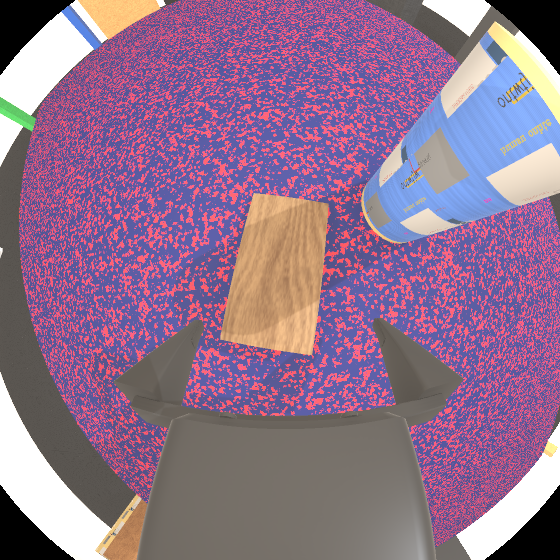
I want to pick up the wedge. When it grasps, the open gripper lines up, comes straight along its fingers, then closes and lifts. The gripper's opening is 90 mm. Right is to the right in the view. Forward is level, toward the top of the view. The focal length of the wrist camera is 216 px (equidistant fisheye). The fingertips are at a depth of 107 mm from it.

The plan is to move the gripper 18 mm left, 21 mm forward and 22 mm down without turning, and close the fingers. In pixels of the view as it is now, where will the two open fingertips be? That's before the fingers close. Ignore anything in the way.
[190, 283] and [332, 281]

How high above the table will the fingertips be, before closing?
8 mm

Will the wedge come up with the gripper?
Yes.
